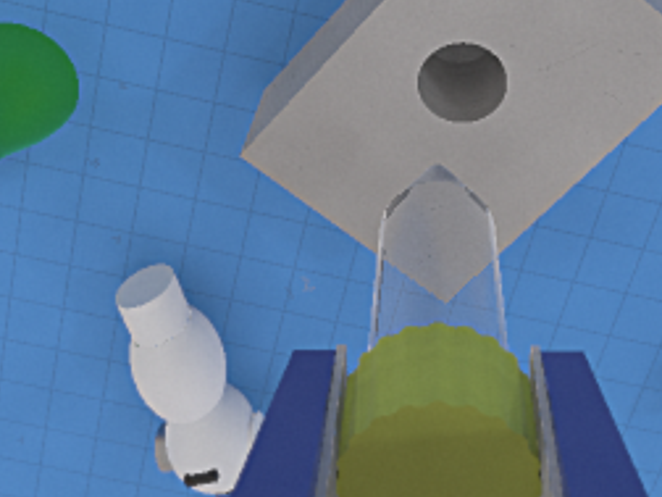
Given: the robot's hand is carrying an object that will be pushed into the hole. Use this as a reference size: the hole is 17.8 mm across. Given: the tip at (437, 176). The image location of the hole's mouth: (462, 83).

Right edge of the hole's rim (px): (507, 82)
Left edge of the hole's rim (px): (417, 84)
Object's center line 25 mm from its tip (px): (437, 275)
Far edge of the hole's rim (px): (463, 122)
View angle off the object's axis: 32°
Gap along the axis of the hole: 29 mm
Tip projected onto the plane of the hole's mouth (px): (437, 89)
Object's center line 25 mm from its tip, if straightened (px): (437, 283)

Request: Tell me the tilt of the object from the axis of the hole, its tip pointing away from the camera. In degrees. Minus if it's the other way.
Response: 3

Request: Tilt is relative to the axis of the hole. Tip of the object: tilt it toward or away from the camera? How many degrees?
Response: Toward, 3°

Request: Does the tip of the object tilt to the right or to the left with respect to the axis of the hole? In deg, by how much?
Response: 0°

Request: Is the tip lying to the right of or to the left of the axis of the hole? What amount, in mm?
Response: Left, 5 mm

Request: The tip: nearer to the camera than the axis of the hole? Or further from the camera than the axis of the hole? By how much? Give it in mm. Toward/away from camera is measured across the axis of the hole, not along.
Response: Further, 1 mm
